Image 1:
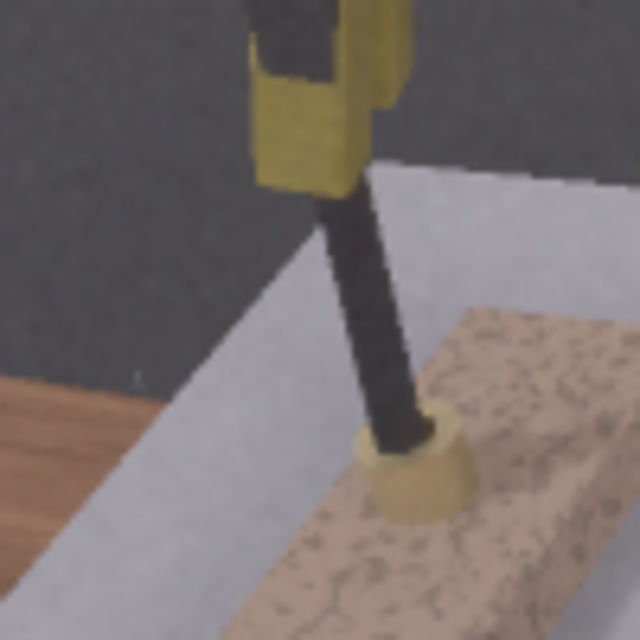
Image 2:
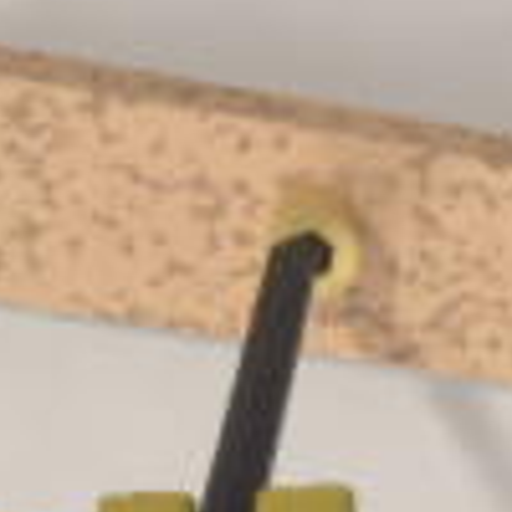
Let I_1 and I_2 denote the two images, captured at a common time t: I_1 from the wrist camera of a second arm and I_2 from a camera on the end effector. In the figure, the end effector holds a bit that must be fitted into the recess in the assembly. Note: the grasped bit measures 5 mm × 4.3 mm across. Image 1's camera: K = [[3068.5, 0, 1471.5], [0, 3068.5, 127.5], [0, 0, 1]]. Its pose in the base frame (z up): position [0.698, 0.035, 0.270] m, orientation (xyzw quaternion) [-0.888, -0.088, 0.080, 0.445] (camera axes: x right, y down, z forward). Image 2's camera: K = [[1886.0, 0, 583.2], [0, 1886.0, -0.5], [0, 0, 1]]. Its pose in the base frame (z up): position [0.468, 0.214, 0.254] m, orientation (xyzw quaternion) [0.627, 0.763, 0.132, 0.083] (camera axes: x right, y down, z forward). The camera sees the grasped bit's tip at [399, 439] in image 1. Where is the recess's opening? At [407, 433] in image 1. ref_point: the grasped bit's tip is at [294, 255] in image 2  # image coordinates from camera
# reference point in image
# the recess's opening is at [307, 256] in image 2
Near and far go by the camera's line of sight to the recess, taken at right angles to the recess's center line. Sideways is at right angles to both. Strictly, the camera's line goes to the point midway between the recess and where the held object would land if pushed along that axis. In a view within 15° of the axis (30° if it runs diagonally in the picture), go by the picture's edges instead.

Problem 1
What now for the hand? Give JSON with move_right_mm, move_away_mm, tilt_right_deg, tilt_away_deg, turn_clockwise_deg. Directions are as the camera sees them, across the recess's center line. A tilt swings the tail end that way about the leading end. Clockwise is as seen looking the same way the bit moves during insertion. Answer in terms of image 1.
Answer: {"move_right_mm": 0.8, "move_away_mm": 0.9, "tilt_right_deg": -5, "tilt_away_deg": 5, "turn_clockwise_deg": 11}
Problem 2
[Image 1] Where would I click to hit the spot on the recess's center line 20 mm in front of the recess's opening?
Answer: [344, 259]
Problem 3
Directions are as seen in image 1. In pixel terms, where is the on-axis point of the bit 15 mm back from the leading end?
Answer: [370, 313]
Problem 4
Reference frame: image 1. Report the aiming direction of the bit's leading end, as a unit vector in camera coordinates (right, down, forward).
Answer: [-0.05, 0.78, 0.62]
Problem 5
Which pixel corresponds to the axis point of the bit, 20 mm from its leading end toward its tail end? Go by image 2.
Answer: [263, 383]
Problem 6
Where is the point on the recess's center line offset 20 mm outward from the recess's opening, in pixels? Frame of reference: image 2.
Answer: [283, 359]
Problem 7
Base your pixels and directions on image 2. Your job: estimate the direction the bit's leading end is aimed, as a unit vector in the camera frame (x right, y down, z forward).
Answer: [-0.01, -0.41, 0.91]
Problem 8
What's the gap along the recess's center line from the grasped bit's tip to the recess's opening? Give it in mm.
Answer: 0 mm
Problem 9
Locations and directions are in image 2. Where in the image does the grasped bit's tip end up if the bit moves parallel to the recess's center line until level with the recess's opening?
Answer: [294, 254]
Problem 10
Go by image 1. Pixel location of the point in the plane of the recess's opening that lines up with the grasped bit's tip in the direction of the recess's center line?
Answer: [400, 442]
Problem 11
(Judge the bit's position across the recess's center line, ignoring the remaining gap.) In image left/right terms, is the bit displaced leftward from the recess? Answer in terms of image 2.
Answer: Yes
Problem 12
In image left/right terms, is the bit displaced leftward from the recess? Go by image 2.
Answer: Yes
